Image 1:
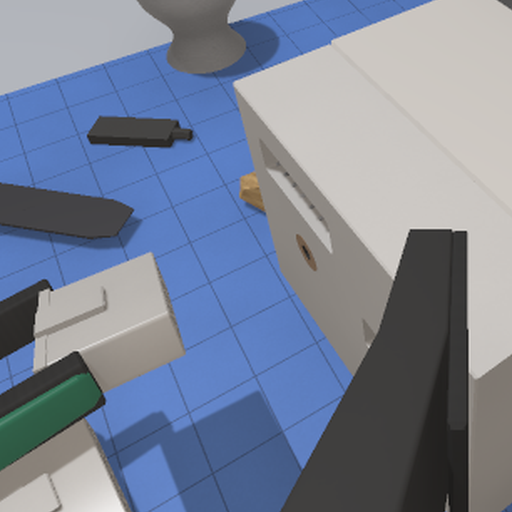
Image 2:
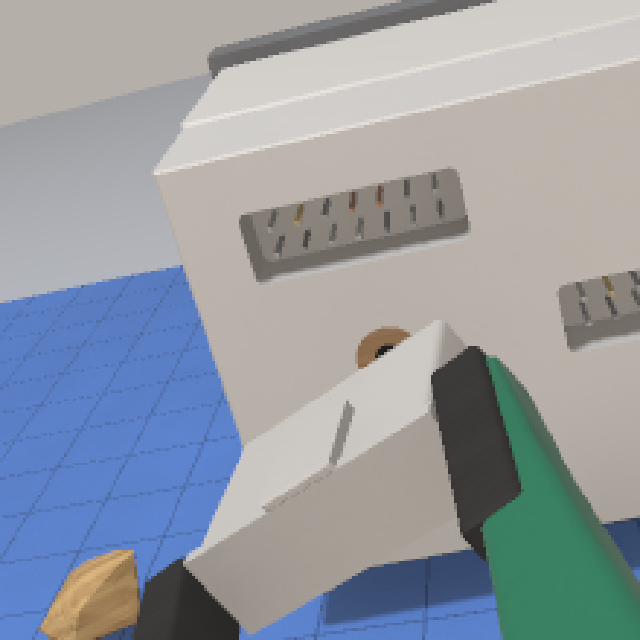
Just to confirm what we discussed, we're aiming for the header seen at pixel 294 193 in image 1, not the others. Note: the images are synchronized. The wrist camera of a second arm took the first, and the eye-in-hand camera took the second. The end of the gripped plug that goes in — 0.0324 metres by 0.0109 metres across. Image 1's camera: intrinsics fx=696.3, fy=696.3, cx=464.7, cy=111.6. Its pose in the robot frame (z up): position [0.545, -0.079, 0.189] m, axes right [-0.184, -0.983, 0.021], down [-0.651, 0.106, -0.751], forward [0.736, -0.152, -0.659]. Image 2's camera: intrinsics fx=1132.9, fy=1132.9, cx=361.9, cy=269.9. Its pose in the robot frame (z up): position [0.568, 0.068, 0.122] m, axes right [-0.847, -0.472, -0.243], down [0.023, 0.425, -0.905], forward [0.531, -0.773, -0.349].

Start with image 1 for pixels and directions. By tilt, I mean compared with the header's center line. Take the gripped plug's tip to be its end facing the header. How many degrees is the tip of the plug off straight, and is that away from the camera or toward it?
4°, toward the camera
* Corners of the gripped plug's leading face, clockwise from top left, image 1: (151, 250), (167, 288), (187, 356), (168, 311)

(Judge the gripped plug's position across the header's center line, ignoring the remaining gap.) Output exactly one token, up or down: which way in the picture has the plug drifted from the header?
down

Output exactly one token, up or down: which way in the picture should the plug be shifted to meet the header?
up
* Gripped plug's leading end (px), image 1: (168, 299)

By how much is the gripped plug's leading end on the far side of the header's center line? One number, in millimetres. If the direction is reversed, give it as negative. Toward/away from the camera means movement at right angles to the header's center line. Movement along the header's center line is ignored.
11.1
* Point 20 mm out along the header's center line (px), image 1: (208, 235)

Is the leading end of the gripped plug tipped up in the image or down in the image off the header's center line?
Down

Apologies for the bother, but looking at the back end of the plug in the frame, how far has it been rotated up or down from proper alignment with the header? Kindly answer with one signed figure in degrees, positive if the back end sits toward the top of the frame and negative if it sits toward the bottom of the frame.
+5°
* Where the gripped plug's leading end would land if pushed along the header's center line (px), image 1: (300, 229)
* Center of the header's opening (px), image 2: (354, 227)

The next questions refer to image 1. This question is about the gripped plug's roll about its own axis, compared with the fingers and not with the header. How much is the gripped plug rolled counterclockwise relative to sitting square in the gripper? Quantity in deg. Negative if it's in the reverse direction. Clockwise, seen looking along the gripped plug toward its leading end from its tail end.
0
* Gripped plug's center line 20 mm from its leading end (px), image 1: (68, 341)
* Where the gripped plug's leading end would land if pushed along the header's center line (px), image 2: (371, 312)
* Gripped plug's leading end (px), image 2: (364, 415)

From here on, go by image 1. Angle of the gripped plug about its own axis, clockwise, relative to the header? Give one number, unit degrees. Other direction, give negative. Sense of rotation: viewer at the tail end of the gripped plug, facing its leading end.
-25
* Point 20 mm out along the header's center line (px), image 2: (348, 278)
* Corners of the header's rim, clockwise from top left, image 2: (236, 216), (456, 165), (473, 238), (258, 286)

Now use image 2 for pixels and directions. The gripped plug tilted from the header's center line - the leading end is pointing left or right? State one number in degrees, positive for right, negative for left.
6

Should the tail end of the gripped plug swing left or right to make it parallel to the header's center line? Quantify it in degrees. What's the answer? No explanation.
Right, 6°
